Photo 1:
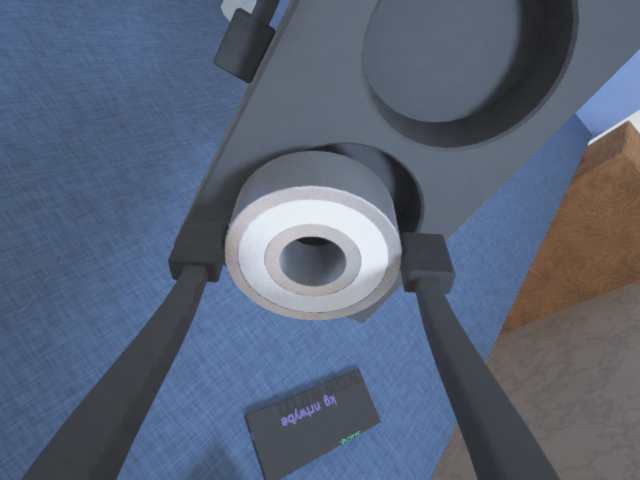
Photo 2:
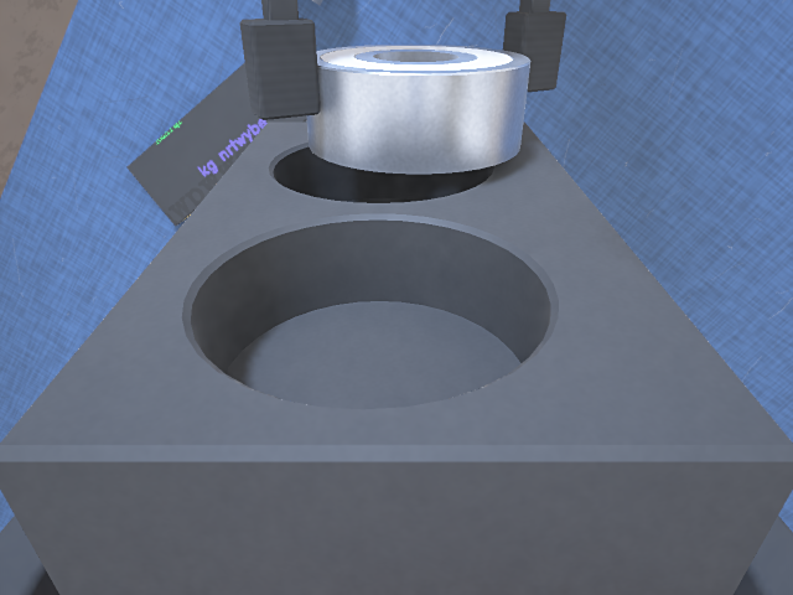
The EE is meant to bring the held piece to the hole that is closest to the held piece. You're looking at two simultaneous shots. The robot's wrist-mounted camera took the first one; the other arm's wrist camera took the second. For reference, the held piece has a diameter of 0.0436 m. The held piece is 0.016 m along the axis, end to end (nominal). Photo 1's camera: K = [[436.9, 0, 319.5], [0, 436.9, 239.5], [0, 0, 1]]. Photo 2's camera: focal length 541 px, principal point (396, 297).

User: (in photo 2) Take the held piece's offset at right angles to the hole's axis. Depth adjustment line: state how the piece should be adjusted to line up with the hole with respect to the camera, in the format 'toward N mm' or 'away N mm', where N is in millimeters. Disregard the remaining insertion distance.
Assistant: toward 3.4 mm
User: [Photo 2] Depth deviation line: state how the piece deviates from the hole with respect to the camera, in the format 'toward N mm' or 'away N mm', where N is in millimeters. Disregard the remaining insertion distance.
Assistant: away 3.4 mm
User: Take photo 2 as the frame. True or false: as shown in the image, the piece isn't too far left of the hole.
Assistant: True
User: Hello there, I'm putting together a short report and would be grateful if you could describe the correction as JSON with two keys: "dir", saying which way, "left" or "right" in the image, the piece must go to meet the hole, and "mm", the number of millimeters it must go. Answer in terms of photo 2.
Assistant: {"dir": "left", "mm": 6.7}
